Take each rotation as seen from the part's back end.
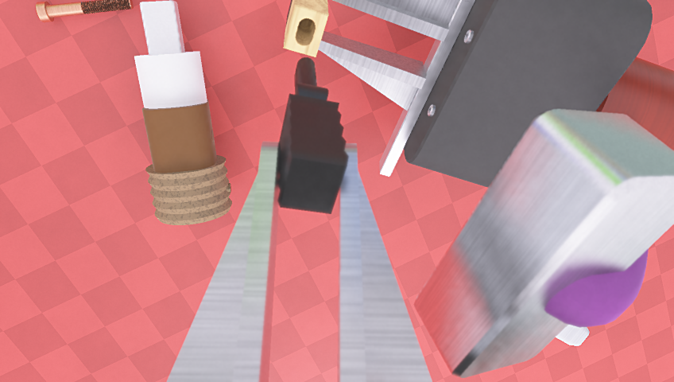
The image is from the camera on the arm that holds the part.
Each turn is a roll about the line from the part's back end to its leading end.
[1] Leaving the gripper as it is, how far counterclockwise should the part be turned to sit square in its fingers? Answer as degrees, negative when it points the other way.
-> 12.7

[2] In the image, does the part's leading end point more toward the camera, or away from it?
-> away
